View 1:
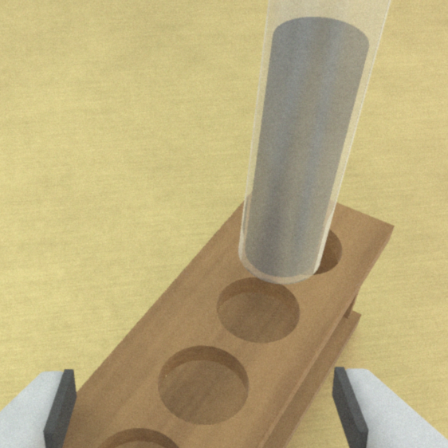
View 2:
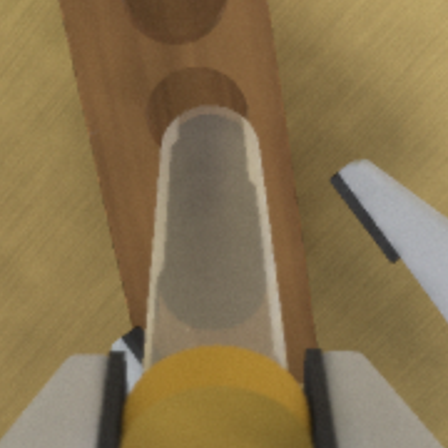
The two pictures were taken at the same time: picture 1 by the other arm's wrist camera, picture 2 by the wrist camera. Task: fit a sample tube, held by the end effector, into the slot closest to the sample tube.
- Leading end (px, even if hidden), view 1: [278, 255]
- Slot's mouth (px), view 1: [258, 308]
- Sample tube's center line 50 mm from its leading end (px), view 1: [311, 85]
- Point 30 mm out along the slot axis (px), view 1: [269, 236]
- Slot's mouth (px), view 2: [196, 115]
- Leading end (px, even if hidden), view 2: [210, 149]
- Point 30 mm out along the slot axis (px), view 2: [196, 165]
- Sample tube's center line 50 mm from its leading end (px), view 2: [212, 257]
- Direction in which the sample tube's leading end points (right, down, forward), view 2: [0.02, -0.42, 0.91]
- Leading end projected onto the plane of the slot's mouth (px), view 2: [209, 110]
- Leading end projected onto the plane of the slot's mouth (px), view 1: [268, 312]
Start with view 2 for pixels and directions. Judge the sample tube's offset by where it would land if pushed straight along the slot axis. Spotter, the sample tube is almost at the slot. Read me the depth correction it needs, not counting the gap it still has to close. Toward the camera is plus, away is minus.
-1.1 mm
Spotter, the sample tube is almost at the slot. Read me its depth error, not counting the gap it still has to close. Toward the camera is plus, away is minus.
+1.1 mm
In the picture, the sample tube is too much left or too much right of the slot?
Too much right
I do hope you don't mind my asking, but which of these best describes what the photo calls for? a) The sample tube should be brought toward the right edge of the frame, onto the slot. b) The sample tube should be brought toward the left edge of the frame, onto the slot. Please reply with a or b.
b
